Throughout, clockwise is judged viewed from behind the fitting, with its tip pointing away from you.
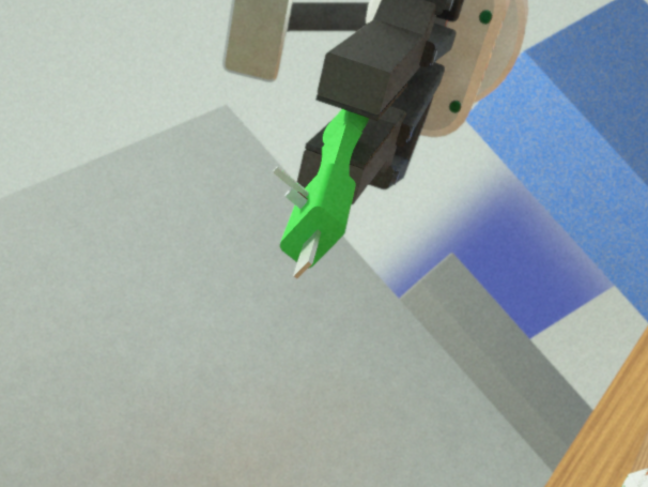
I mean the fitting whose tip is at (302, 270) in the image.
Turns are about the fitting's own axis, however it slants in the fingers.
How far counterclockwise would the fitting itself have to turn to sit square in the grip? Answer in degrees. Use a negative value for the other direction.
-27
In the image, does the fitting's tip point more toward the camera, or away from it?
Toward
